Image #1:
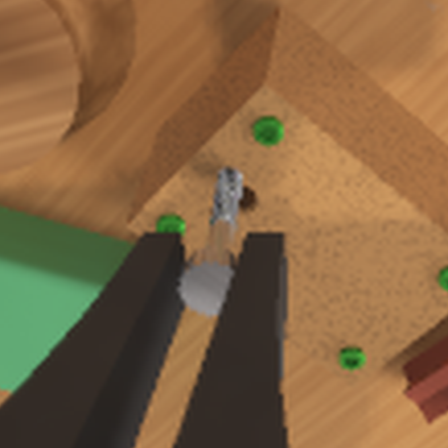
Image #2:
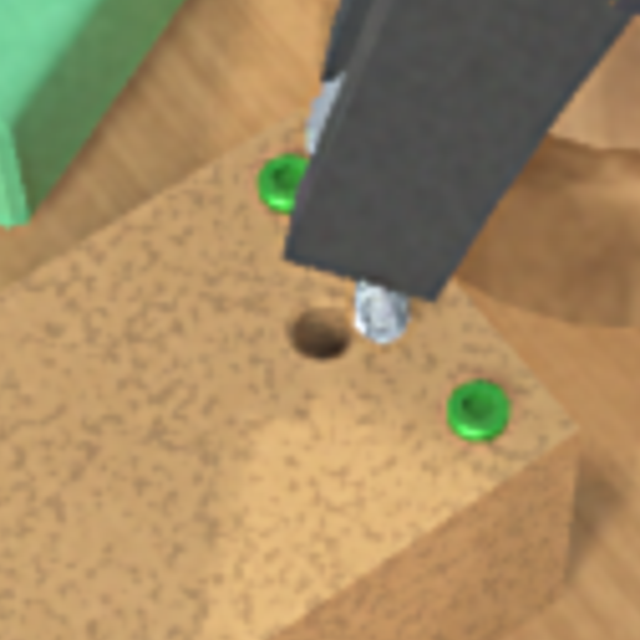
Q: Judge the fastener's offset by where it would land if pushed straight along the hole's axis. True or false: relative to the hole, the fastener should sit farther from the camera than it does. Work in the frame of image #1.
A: True
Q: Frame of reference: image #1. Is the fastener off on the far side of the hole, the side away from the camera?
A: No
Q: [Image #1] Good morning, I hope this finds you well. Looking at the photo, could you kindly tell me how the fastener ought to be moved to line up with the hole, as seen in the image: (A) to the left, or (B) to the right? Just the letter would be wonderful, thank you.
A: B
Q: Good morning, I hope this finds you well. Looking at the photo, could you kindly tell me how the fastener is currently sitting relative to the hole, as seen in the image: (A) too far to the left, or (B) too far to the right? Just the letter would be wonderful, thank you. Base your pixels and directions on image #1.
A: A
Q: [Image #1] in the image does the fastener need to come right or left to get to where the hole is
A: right
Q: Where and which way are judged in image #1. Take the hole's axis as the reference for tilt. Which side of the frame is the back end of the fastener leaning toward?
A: Right
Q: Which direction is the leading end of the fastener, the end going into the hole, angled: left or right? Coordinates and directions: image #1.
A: left
